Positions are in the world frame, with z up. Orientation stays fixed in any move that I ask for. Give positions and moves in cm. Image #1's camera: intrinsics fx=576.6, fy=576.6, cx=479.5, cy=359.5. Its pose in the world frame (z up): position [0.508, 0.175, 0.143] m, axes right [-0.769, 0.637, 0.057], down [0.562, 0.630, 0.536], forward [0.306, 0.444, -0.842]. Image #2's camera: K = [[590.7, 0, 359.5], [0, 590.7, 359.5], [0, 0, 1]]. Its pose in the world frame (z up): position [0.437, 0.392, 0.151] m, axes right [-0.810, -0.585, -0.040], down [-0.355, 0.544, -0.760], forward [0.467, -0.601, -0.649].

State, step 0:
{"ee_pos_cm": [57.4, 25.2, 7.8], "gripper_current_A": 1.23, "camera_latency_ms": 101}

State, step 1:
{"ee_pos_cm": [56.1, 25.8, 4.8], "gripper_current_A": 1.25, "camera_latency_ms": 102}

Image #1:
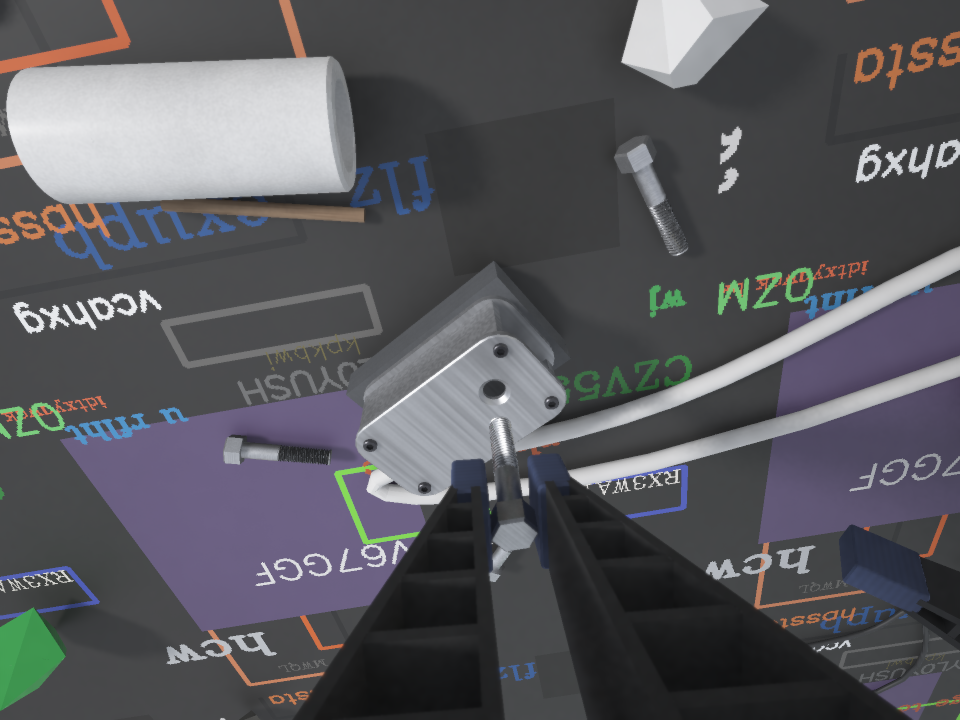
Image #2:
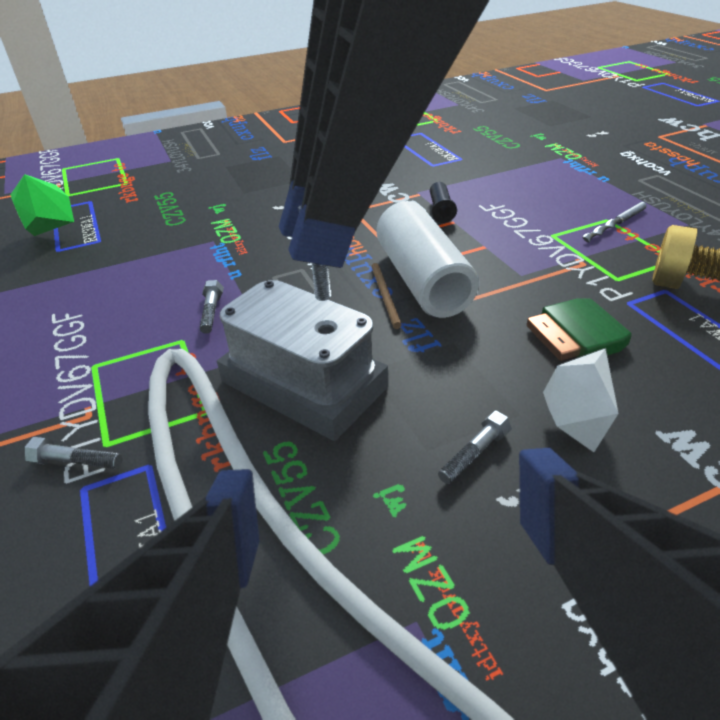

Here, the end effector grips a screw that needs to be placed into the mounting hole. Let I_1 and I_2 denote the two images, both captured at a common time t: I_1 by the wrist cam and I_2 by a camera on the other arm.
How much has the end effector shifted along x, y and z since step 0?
[-1.3, 0.6, -3.0]

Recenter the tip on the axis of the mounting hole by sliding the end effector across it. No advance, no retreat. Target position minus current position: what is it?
[0.0, 0.0, 0.0]
